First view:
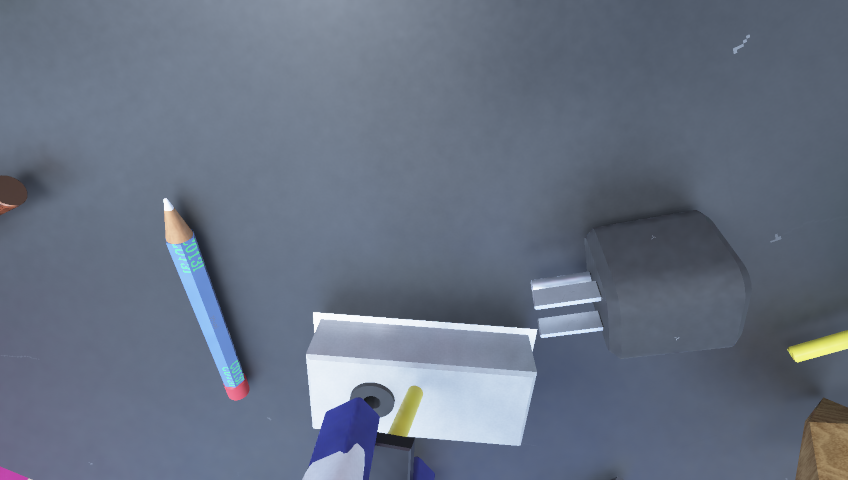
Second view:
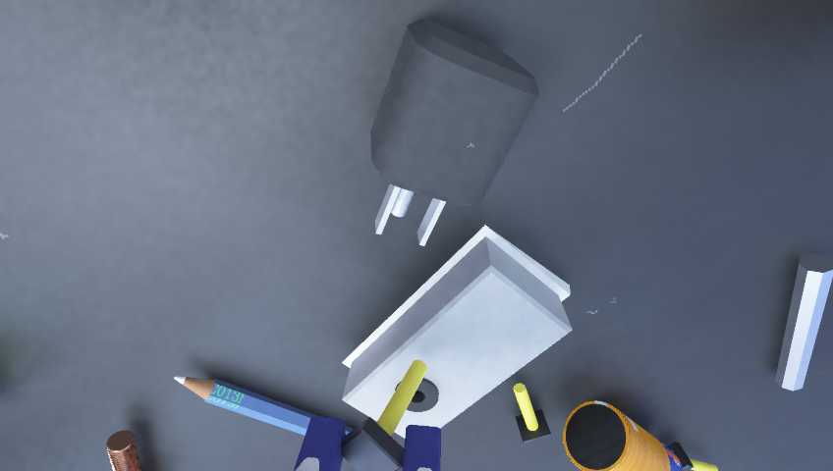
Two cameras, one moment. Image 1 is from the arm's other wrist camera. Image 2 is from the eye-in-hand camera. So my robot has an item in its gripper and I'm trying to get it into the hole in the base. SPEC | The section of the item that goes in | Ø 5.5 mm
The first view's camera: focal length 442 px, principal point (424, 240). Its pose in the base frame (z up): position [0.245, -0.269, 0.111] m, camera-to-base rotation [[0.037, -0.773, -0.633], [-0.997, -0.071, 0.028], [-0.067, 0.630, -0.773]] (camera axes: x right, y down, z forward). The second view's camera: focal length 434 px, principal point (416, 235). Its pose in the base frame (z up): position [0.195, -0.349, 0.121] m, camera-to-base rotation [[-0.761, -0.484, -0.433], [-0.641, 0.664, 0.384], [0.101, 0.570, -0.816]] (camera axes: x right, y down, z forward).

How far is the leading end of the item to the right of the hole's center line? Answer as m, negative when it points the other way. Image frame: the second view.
+0.0005

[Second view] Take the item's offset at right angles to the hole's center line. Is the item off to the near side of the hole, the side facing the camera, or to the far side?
near

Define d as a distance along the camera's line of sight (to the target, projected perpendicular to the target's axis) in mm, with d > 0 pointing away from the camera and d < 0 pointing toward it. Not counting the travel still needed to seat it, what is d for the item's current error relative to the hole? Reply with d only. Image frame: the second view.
-19.2

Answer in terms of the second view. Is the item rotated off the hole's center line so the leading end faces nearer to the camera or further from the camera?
further

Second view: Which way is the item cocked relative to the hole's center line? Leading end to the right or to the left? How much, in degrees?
18 degrees right

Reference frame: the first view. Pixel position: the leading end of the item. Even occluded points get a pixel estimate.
(415, 392)

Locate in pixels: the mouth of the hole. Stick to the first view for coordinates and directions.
(371, 402)

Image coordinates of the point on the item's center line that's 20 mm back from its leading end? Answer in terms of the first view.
(400, 427)

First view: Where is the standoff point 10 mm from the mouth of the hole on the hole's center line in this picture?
(367, 425)

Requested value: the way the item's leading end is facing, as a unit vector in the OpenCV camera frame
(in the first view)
[0.20, -0.18, 0.96]

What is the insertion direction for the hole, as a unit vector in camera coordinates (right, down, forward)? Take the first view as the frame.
[0.06, -0.46, 0.89]

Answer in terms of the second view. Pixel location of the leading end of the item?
(420, 365)

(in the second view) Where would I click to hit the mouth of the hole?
(416, 396)

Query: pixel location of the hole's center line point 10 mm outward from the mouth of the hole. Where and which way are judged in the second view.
(414, 419)

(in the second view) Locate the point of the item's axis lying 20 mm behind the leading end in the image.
(395, 408)

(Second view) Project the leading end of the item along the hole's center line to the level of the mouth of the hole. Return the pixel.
(420, 356)

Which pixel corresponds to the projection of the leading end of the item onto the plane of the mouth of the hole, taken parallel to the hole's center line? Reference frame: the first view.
(416, 382)

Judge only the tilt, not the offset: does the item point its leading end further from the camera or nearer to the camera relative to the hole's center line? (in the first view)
further
